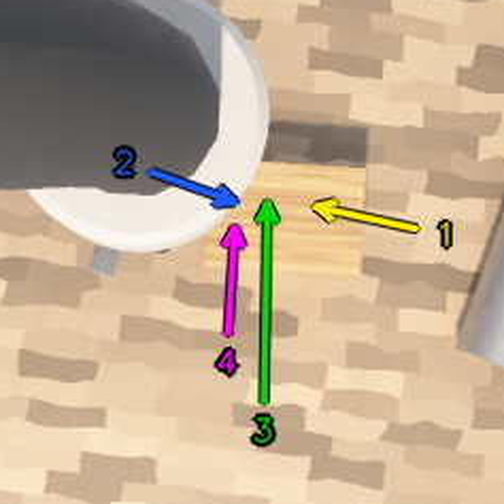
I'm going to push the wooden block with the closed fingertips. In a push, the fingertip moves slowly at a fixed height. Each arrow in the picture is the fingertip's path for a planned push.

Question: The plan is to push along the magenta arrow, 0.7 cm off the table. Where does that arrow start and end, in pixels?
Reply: From [228, 333] to [234, 228]

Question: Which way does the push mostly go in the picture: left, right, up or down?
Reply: up

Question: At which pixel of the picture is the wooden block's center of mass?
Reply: [283, 218]

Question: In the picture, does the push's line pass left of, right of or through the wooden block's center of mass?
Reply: Left of it

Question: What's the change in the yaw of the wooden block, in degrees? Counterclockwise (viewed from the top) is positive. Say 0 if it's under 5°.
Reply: -38
